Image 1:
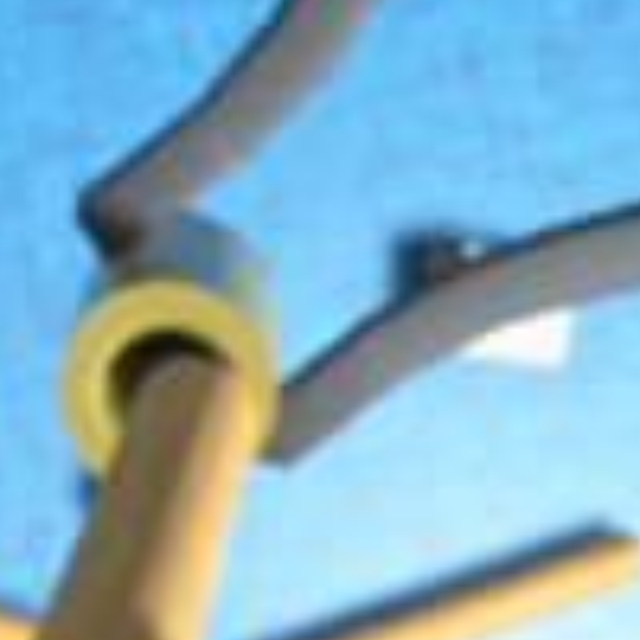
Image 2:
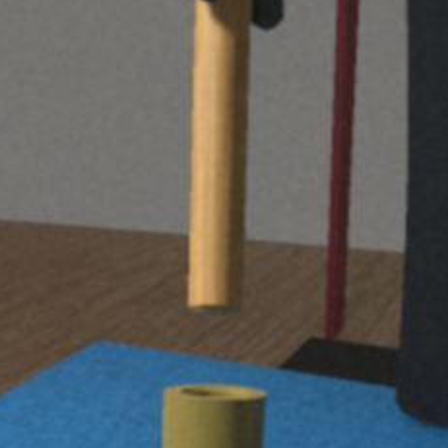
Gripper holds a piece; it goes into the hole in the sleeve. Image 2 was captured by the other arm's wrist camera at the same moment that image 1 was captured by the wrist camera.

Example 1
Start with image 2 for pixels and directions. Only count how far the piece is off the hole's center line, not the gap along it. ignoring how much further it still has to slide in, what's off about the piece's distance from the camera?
it's too close
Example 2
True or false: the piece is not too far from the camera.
True
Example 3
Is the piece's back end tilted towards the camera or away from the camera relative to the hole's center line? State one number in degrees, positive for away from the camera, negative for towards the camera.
7
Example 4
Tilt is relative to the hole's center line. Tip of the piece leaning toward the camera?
Yes
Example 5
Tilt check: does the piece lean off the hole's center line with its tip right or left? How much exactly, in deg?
0°
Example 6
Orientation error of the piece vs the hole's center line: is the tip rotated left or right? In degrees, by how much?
0°
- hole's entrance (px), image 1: (165, 392)
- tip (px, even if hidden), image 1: (196, 411)
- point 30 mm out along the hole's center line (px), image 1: (151, 478)
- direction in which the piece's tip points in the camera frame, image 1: [0.15, -0.33, 0.93]
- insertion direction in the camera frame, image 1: [0.05, -0.24, 0.97]
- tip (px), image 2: (215, 314)
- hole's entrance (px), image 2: (215, 391)
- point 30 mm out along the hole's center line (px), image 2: (219, 247)
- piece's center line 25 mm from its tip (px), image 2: (218, 189)
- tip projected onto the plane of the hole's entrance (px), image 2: (213, 394)
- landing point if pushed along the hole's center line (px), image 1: (200, 368)
